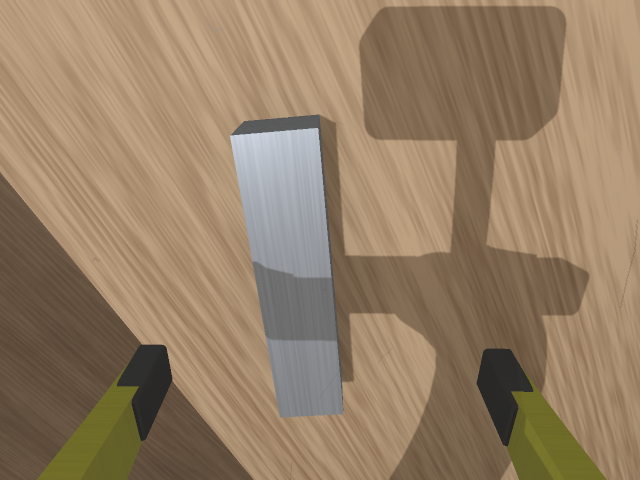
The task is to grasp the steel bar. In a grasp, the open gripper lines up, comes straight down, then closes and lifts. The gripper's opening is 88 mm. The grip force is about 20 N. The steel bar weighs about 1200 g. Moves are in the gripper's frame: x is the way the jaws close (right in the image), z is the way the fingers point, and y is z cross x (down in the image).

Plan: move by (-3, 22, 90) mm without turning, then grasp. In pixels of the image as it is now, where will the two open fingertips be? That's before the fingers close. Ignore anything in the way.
(230, 271) and (407, 273)

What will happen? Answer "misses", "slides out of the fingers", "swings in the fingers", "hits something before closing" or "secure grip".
secure grip

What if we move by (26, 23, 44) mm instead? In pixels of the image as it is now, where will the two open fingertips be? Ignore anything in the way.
(278, 331) and (499, 334)

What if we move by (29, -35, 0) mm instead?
(265, 255) and (620, 258)

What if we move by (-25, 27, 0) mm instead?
(105, 428) and (385, 432)

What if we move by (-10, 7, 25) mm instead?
(169, 328) and (424, 331)

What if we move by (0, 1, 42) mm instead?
(207, 287) and (442, 290)

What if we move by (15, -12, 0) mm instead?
(219, 330) and (543, 333)

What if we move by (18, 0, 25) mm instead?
(246, 311) and (507, 314)

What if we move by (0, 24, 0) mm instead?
(181, 423) and (466, 427)
